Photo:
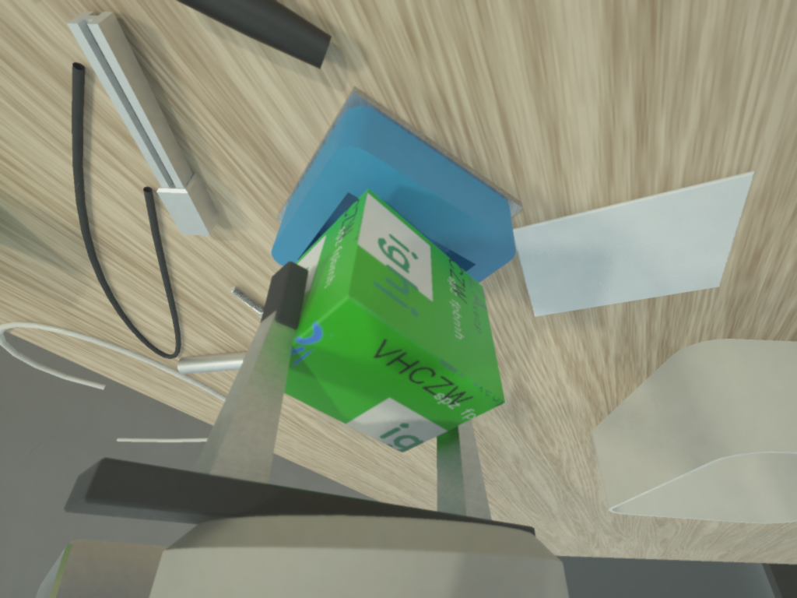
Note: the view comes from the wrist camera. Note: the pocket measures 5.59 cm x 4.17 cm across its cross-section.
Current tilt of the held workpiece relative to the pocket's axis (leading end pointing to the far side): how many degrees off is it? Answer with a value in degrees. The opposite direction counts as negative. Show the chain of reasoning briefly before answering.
Leading end at x=389, y=274
30 mm back along its center line: x=385, y=337
If it were straight, that would be at x=382, y=349
The difference has a component of 10.5 px to the near side
At about 1.68 px/mm, that's 10.5 / 1.68 = 6.2 mm
Its tail end leans asin(6.2 / 30) = 12° that way, so its leading end points to the far side
Answer: 12
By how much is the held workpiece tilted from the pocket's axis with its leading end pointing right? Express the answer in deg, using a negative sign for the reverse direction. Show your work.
Leading end at x=389, y=274
30 mm back along its center line: x=385, y=337
If it were straight, that would be at x=382, y=349
The difference has a component of 1.5 px right
At about 3.34 px/mm, that's 1.5 / 3.34 = 0.4 mm
Its tail end leans asin(0.4 / 30) = 1° that way, so its leading end points left
Answer: -1
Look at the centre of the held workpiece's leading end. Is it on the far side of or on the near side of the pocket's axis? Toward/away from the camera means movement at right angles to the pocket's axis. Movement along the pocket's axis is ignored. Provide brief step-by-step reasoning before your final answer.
Leading end at x=389, y=274, pocket at x=385, y=262
Gap along the axis ≈ 13.8 mm
Pushed straight in, it lands at x=392, y=245
Its miss has a component of 17.0 px to the near side
Scale that way ≈ 1.8 px/mm
Offset = 17.0 / 1.8 = 9.4 mm
Answer: near side
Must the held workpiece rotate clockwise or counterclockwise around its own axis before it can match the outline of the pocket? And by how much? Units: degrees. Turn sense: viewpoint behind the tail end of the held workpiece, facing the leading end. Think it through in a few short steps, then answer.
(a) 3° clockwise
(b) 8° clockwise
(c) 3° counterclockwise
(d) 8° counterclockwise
Across its leading end, its midline runs from x=330, y=229 to x=440, y=313
Matched to the pocket, that would run from x=323, y=236 to x=447, y=307
So it's rolled about 8° clockwise
Answer: d
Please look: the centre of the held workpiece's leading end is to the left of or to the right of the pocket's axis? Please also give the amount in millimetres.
right, 2.2 mm
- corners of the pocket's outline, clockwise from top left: x=348, y=192, x=476, y=264, x=411, y=312, x=297, y=259
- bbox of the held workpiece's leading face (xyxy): [296, 189, 480, 337]
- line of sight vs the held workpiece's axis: 38°
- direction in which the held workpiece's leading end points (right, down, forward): [0.03, -0.66, 0.75]
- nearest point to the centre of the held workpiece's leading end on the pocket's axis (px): x=382, y=290
